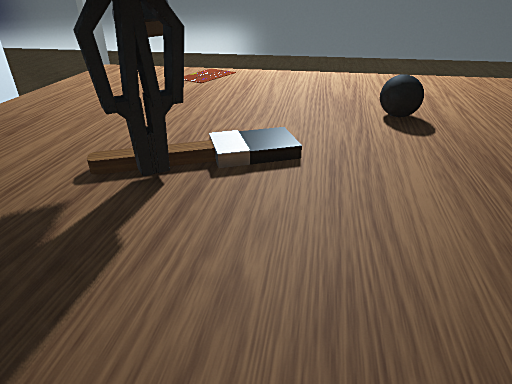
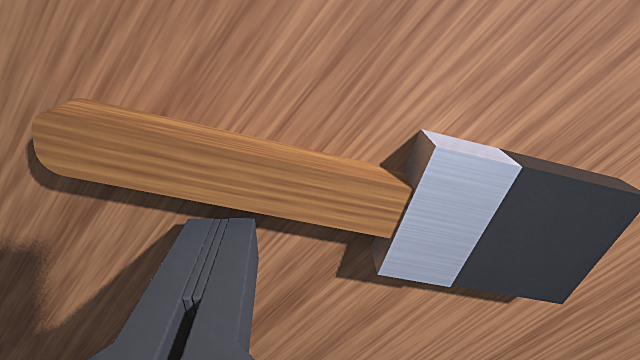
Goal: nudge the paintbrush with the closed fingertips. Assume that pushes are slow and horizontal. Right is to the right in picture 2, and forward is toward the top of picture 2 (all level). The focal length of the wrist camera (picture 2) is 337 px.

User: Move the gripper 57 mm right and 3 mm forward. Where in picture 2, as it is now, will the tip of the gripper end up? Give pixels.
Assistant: [401, 229]

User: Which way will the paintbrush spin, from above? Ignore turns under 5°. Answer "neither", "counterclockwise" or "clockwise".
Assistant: neither
